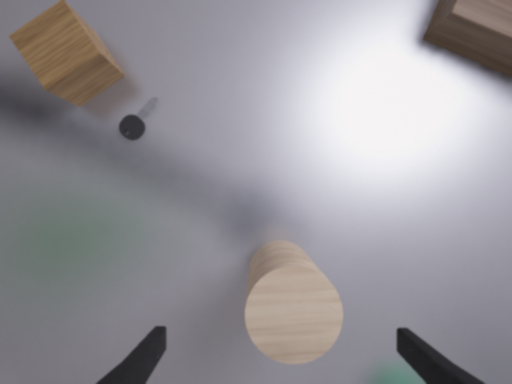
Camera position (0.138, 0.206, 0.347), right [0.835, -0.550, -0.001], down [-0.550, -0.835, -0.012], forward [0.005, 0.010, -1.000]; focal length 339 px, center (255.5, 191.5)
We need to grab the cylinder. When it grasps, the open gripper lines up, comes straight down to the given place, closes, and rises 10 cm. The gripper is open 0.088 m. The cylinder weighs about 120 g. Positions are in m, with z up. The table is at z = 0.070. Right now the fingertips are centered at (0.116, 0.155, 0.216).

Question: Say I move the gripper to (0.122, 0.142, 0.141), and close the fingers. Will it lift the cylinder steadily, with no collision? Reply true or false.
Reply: true

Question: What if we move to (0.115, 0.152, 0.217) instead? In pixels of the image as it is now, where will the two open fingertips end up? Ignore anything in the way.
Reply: (167, 349) and (399, 350)
